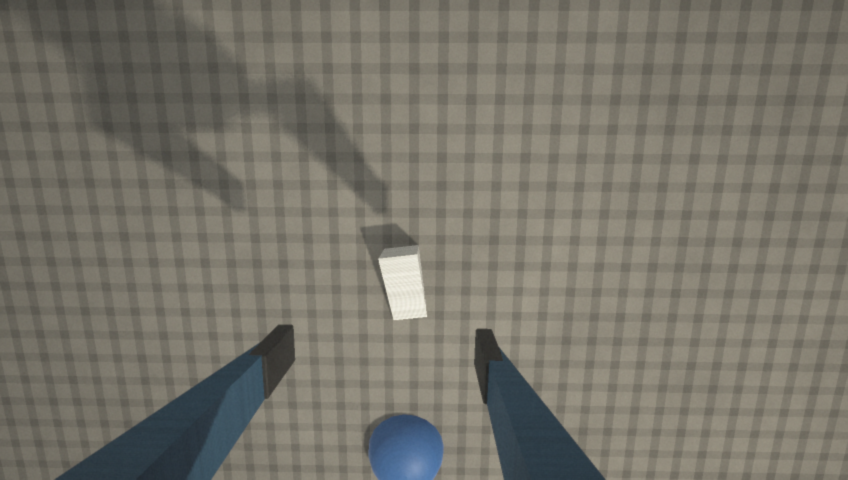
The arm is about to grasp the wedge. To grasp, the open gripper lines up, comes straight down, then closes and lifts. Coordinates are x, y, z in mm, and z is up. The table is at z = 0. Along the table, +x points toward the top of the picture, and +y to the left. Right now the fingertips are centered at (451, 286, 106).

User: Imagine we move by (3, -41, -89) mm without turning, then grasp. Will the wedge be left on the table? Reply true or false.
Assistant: true

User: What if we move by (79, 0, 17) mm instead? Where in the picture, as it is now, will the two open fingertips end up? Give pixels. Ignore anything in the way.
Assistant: (263, 159) and (486, 163)

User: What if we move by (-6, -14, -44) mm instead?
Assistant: (348, 316) and (490, 319)

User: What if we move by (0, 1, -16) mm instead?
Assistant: (305, 328) and (469, 331)

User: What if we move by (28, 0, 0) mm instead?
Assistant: (290, 282) and (476, 285)
